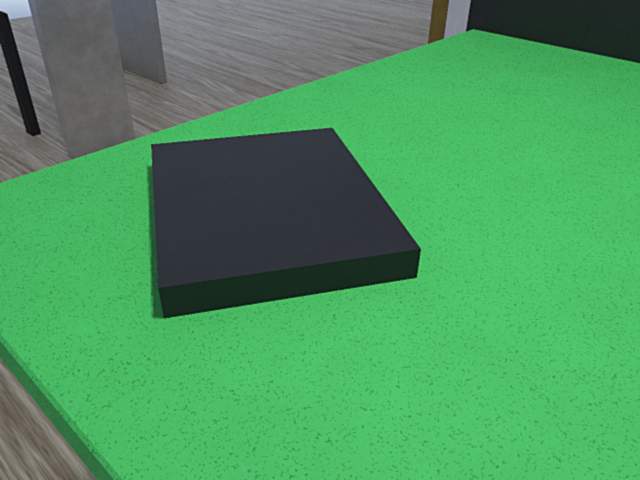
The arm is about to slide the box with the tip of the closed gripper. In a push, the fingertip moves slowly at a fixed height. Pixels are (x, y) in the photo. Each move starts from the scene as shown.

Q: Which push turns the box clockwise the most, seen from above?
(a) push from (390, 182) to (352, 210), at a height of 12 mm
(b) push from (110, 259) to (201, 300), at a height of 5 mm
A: (a)

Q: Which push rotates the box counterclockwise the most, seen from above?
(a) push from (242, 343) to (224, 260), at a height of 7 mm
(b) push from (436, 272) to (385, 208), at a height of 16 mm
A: (b)

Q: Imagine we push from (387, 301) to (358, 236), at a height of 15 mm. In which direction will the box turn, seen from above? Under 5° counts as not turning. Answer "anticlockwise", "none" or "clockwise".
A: anticlockwise

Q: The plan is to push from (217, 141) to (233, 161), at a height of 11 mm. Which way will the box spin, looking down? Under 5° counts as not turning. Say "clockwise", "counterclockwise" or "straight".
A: straight

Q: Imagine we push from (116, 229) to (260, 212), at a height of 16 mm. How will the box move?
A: It slides, and turns counterclockwise by about 15° (seen from above).

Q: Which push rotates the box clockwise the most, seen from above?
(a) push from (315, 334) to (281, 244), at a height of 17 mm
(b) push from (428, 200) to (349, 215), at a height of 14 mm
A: (b)

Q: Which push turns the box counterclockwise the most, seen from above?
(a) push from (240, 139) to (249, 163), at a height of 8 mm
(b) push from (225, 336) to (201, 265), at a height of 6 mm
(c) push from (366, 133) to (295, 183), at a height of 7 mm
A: (c)

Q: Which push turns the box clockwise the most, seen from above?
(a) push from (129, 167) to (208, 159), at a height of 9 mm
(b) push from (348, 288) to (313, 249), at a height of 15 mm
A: (a)
